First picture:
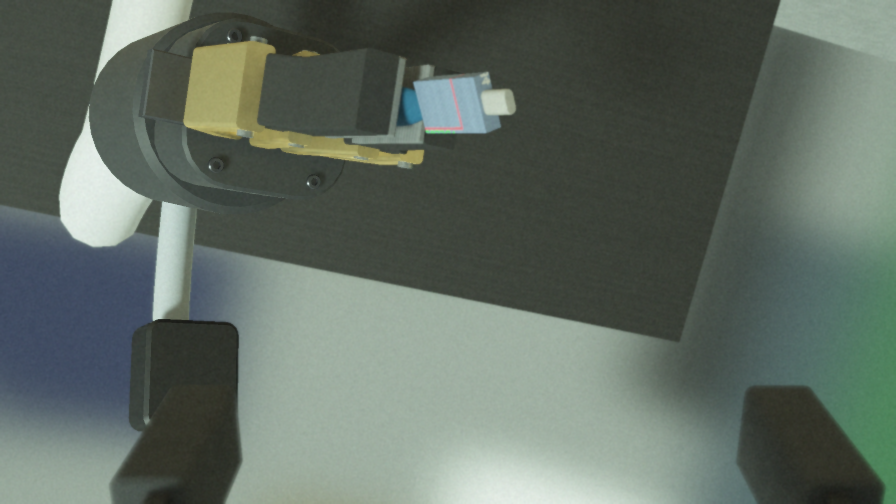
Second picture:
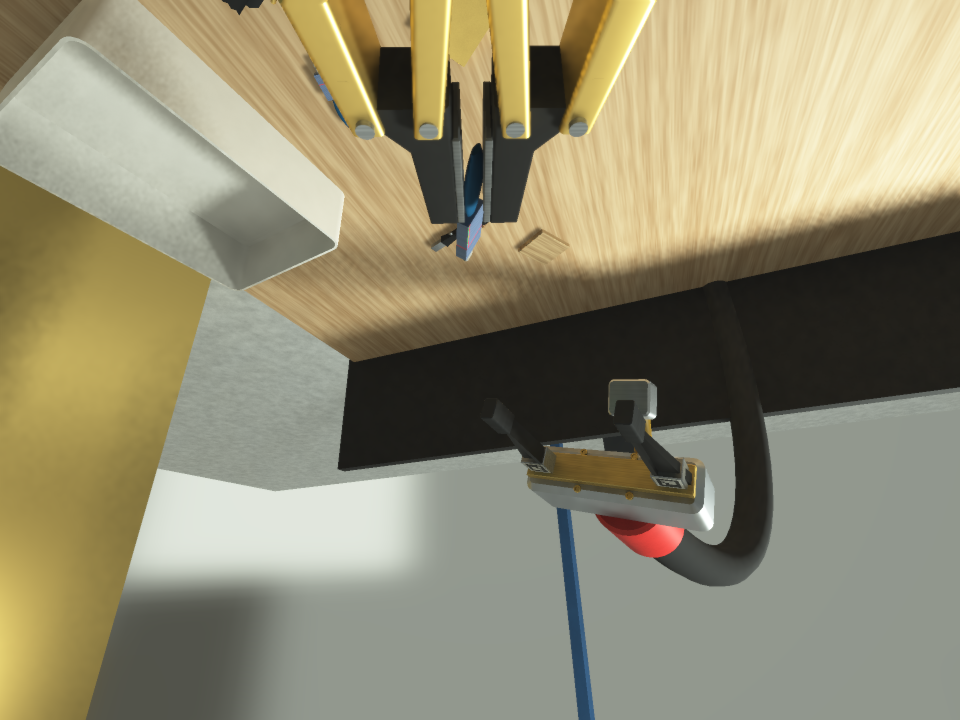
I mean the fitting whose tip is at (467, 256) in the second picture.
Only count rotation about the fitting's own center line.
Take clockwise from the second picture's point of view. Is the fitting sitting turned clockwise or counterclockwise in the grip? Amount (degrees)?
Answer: Clockwise, 28°
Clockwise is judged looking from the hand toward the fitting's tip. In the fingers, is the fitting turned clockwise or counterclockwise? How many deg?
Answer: Clockwise, 28°
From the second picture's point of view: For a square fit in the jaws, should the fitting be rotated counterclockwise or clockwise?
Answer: Counterclockwise
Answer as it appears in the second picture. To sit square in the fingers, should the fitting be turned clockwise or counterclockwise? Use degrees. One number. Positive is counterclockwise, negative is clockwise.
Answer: 28
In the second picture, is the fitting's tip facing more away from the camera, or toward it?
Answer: Away
